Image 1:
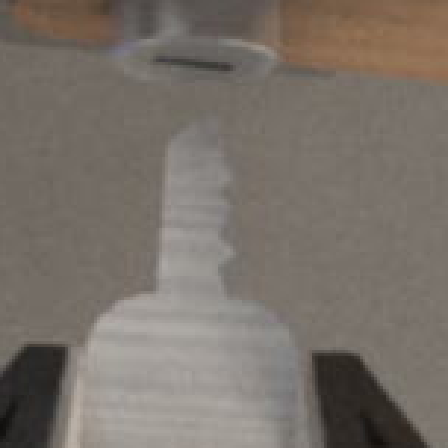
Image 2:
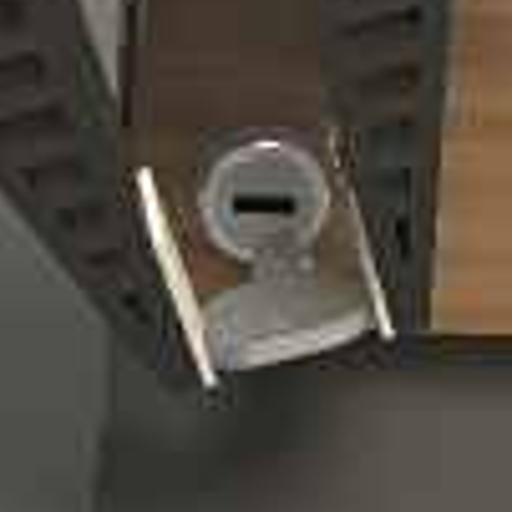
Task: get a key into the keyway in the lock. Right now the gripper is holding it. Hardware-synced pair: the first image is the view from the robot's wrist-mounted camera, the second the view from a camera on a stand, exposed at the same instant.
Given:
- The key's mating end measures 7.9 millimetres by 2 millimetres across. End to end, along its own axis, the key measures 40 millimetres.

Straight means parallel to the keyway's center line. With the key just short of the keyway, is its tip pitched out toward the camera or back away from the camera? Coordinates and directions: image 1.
Back away from the camera

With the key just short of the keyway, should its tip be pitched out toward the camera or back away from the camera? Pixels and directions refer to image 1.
Out toward the camera

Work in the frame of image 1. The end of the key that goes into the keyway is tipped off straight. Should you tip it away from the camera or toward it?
toward

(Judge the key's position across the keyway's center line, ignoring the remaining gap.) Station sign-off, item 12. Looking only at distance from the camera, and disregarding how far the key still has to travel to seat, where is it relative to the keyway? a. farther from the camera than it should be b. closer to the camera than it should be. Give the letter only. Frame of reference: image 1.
a

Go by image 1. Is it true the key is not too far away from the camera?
No

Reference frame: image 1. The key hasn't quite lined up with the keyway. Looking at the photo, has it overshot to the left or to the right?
It has overshot to the right.

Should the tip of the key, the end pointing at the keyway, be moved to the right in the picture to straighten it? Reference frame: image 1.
No

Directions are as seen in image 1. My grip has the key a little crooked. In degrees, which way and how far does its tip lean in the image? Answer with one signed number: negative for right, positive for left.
-3°
